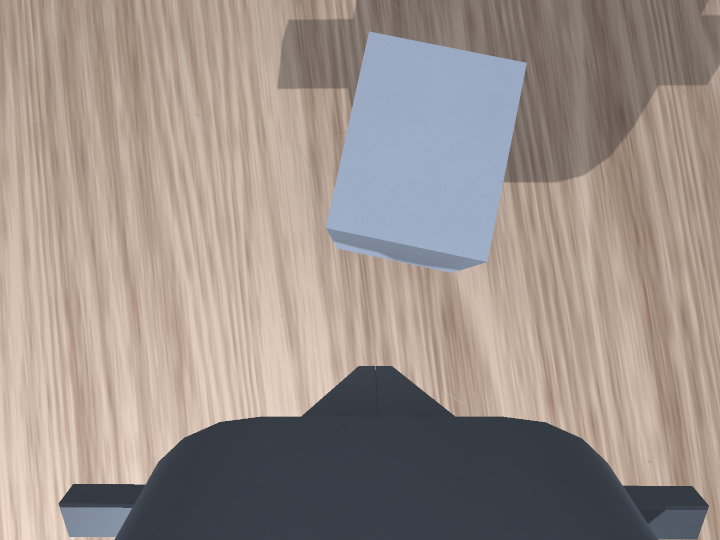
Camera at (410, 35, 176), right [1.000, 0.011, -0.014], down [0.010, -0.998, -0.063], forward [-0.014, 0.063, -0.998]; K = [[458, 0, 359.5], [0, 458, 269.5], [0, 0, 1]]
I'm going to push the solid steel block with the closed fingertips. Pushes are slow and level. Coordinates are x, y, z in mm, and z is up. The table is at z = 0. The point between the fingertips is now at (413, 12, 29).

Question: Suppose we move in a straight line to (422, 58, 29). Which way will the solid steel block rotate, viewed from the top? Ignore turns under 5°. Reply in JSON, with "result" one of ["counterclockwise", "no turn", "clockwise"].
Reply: {"result": "no turn"}
